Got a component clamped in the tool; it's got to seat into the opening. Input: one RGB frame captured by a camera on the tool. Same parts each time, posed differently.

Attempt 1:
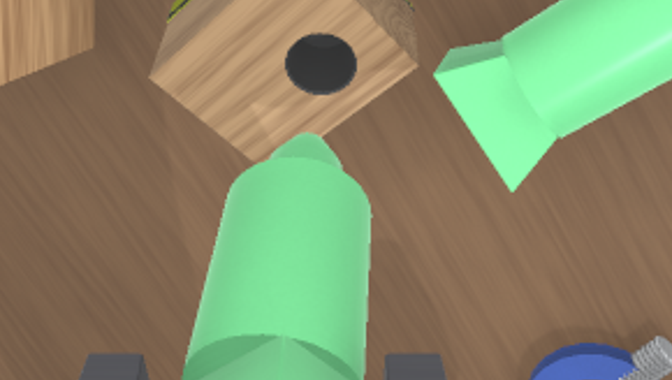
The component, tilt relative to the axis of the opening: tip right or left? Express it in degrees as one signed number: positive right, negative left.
+3
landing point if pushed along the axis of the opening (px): [312, 80]
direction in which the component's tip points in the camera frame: [0.08, -0.67, 0.74]

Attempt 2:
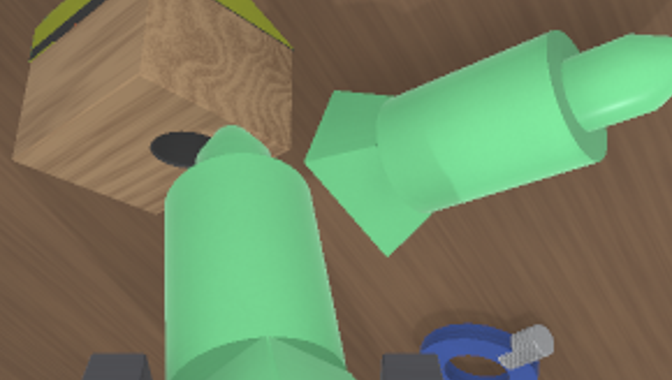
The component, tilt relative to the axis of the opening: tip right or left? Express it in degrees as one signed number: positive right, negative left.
-5
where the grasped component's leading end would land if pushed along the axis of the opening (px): [231, 127]
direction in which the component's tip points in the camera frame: [-0.15, -0.70, 0.70]

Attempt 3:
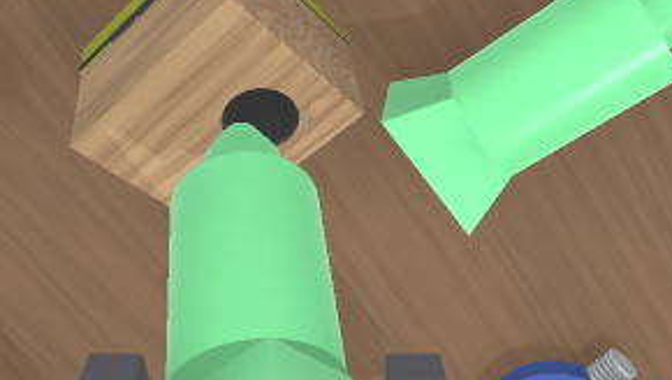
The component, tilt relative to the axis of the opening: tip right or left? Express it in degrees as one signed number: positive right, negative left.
0
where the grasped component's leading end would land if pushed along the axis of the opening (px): [239, 120]
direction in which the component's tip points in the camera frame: [-0.11, -0.70, 0.70]

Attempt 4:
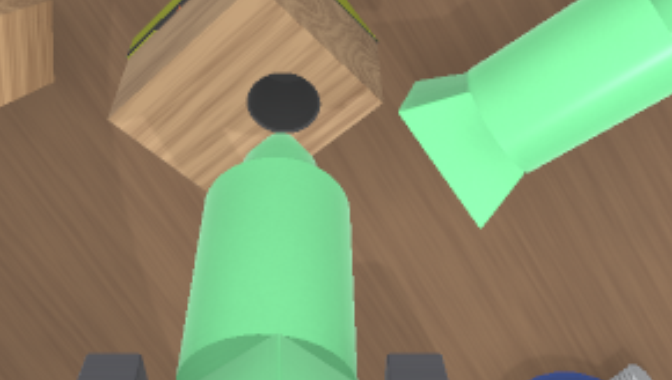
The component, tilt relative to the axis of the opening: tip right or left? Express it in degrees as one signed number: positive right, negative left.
0
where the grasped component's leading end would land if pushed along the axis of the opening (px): [283, 104]
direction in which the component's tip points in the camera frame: [0.00, -0.67, 0.74]
